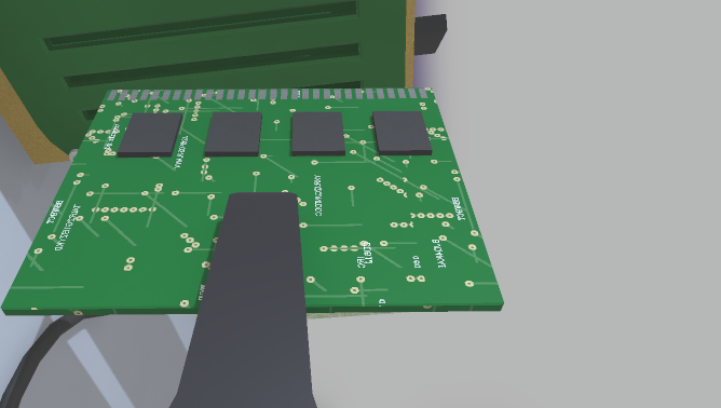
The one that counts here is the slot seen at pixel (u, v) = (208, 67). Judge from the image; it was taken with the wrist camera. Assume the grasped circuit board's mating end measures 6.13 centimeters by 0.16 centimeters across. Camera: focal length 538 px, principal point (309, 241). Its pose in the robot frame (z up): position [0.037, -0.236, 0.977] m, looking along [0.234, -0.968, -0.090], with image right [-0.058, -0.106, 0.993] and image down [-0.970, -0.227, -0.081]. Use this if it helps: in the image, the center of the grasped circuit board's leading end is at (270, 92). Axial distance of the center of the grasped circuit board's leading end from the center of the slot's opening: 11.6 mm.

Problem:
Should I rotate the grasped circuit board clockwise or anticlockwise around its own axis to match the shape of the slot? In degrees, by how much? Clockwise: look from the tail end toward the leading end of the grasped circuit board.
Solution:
7° anticlockwise
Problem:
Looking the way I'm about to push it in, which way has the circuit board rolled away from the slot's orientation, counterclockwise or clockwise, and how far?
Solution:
Clockwise, 7°.
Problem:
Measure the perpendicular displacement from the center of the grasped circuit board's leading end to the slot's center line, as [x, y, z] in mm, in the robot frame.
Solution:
[-0.1, -0.3, -13.7]
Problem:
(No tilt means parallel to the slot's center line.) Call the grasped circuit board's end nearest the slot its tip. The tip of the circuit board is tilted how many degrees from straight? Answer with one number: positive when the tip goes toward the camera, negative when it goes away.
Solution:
-5°
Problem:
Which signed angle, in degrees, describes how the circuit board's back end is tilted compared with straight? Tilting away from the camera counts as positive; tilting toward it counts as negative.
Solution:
-5°
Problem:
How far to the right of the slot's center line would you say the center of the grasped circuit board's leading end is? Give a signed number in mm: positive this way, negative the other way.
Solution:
12.7
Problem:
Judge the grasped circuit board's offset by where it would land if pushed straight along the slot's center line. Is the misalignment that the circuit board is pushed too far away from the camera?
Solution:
No
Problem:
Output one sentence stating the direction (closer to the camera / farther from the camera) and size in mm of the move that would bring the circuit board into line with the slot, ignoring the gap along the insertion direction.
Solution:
Move it 4.9 mm farther from the camera.
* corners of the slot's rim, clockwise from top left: (62, 78), (358, 44), (358, 56), (68, 89)
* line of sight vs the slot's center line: 33°
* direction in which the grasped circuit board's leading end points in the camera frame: [-0.01, -0.71, 0.70]
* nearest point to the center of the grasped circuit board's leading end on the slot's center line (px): (201, 100)
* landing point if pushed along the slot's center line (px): (273, 59)
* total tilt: 5°
